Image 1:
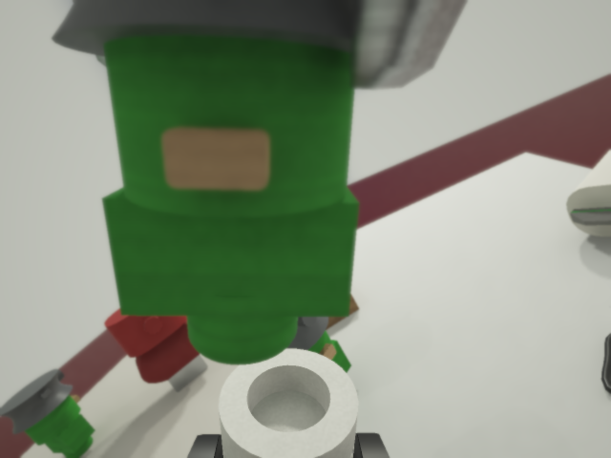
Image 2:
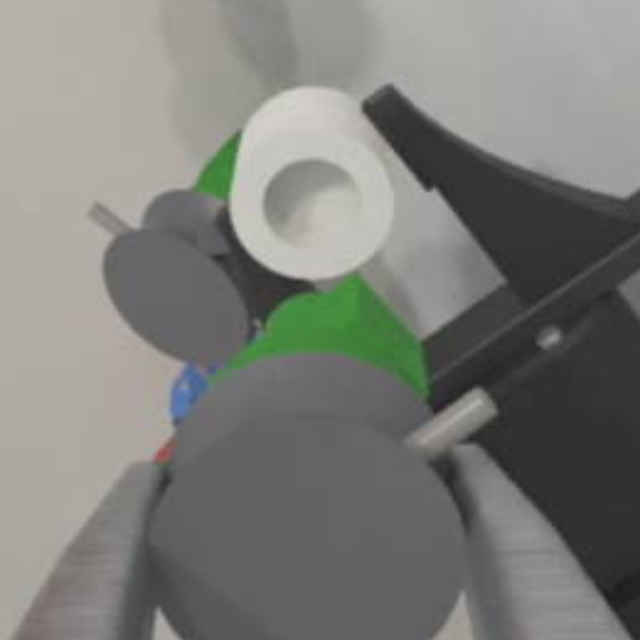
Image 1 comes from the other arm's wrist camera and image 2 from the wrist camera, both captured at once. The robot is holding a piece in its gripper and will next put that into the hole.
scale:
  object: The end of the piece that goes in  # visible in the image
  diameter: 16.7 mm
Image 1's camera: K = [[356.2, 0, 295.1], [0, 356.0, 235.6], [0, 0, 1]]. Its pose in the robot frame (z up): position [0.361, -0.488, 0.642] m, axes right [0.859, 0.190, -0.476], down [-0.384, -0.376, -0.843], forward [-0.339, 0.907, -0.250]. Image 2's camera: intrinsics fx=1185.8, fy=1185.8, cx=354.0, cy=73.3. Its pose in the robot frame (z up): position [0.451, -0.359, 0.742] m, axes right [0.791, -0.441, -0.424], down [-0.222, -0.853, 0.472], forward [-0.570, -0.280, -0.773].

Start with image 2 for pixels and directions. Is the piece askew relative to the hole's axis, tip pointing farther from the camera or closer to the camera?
Farther

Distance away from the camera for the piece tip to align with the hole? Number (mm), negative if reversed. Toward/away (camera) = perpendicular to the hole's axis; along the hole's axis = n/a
-12.3

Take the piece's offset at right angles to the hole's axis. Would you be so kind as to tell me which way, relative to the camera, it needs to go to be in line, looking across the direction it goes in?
Toward the camera

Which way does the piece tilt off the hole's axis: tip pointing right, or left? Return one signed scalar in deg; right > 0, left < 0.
1
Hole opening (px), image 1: (288, 395)
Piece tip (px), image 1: (244, 330)
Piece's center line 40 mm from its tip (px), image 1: (236, 42)
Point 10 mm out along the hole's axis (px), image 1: (289, 357)
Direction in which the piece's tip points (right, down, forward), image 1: [-0.03, 0.94, 0.35]
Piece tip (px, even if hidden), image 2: (315, 338)
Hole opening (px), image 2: (312, 205)
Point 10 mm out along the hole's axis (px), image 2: (311, 229)
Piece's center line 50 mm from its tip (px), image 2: (307, 539)
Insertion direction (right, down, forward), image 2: [-0.02, -0.30, 0.95]
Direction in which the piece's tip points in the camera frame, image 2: [-0.01, -0.26, 0.97]
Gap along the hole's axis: 24.3 mm
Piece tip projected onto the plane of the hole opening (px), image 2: (316, 268)
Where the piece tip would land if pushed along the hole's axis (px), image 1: (249, 439)

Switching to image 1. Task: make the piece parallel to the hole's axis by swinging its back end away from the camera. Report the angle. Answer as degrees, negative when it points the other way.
-2

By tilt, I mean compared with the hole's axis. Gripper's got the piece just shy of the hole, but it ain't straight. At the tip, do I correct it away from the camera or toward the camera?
Away

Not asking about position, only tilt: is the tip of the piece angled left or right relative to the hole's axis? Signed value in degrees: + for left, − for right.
1
